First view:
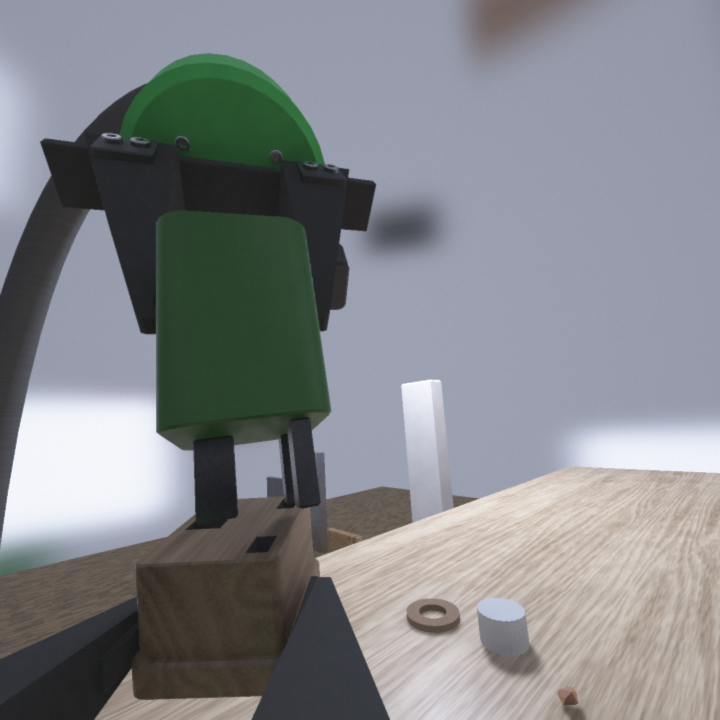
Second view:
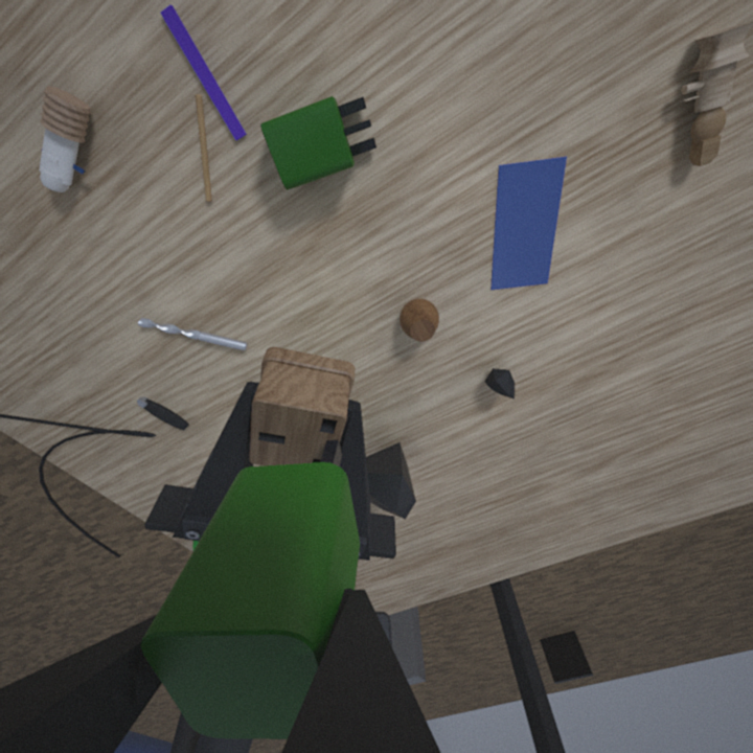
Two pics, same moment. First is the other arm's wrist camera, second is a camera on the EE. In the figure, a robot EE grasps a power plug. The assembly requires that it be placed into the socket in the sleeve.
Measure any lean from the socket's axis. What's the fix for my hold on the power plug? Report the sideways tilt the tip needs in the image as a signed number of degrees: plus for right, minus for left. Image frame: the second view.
-6°
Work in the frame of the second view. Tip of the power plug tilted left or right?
Right
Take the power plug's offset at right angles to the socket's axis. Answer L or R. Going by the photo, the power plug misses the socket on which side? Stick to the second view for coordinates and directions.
R
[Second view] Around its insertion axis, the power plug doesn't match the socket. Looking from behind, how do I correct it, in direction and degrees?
Clockwise by 22°
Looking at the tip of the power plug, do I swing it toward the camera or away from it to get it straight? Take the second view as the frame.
Toward
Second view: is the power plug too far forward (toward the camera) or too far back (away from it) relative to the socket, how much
too far back, 9 mm
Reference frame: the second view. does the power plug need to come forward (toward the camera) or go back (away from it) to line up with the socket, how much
forward, 9 mm
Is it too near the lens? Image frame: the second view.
No
